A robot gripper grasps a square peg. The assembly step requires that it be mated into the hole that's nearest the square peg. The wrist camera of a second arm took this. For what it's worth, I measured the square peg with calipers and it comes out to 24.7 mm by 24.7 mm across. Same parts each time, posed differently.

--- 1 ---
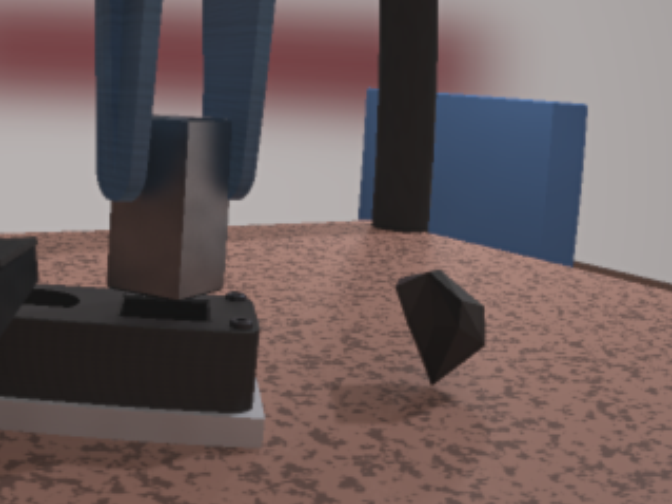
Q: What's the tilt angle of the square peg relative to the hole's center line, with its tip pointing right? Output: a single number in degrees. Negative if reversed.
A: 0

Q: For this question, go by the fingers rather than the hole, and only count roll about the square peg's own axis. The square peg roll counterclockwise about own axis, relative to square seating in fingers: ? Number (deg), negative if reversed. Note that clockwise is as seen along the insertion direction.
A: 26

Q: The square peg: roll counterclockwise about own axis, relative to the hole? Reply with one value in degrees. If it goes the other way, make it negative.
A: -32

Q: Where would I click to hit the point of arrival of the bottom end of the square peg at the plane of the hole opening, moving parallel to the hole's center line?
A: [164, 310]

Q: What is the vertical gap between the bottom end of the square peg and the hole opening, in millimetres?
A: 6.4

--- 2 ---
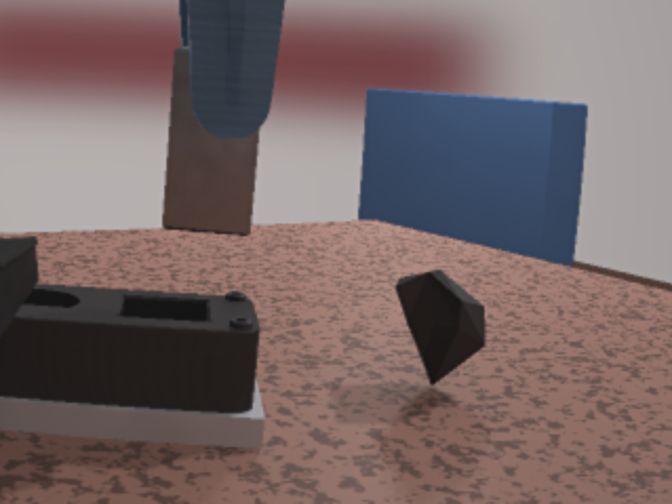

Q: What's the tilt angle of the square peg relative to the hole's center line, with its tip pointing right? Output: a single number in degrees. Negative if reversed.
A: -1

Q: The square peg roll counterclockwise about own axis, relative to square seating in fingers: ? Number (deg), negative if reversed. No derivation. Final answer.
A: -7

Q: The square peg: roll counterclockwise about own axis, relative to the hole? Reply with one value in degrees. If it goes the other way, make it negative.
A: -3

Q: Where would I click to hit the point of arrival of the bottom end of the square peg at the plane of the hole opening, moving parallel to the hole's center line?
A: [201, 311]

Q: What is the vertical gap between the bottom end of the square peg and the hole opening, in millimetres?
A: 26.0

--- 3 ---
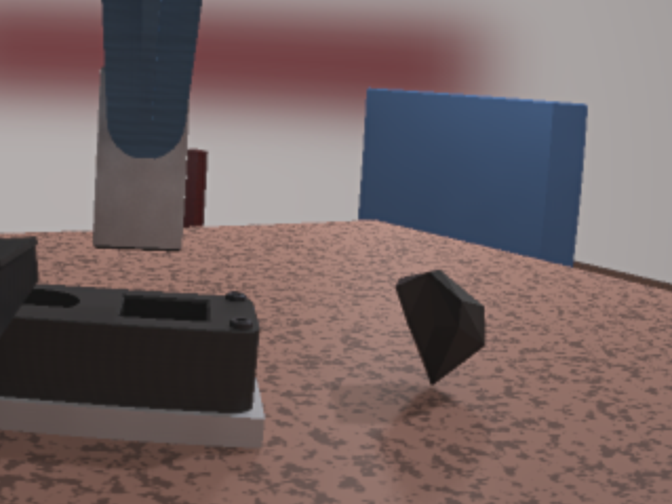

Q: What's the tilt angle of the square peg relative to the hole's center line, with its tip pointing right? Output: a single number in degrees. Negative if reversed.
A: 0

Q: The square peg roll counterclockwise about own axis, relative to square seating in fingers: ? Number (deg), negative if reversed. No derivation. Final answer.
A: 6

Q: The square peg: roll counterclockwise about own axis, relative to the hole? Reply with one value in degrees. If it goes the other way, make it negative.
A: 6

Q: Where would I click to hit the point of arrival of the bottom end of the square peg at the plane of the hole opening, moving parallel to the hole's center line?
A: [131, 308]

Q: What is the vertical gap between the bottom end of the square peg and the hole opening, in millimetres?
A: 19.2

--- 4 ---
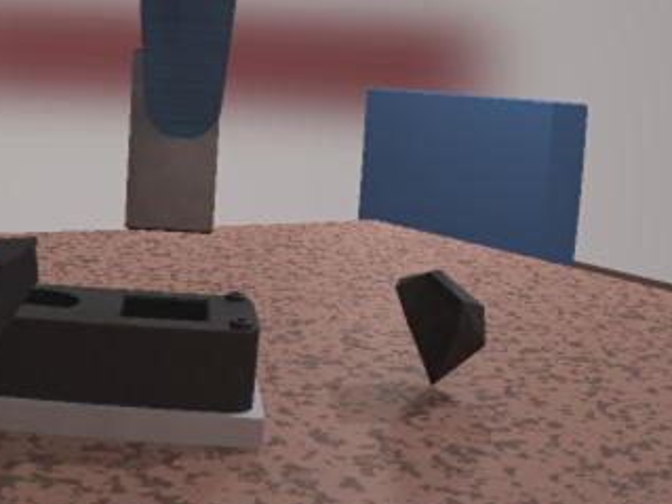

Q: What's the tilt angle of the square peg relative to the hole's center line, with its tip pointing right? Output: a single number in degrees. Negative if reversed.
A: 0

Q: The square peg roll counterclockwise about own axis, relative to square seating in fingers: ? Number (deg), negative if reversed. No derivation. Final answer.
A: 0

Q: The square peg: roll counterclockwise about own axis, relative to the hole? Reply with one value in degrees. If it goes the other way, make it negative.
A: 0

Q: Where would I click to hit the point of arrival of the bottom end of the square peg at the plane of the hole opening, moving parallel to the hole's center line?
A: [164, 307]

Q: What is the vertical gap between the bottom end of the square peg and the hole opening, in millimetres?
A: 24.8

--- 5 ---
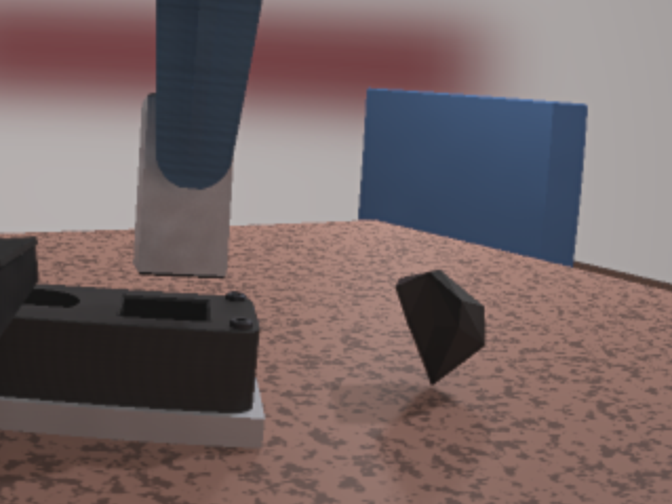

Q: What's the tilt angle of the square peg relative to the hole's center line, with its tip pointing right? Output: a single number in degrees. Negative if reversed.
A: 0

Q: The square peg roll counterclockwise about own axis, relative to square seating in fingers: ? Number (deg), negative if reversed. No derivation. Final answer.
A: 6

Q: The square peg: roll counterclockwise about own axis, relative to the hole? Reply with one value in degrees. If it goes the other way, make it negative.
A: 6

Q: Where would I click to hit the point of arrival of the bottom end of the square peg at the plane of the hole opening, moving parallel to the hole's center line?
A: [175, 312]

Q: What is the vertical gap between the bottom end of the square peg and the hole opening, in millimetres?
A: 11.7

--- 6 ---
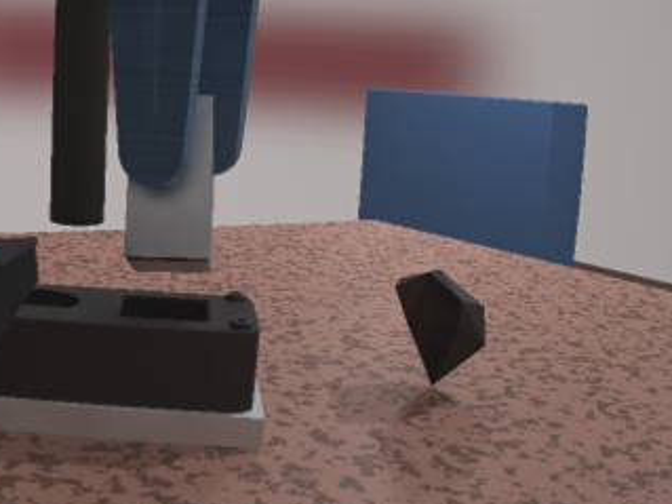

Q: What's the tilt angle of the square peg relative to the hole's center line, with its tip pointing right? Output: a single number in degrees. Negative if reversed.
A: 1

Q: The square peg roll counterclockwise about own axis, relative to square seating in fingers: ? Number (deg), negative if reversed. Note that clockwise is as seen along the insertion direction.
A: 24

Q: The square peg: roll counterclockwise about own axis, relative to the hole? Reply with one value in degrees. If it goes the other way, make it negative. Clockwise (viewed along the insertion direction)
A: -4

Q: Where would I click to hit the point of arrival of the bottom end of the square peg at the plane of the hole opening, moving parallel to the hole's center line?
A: [167, 304]

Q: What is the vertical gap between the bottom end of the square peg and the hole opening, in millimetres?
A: 11.4
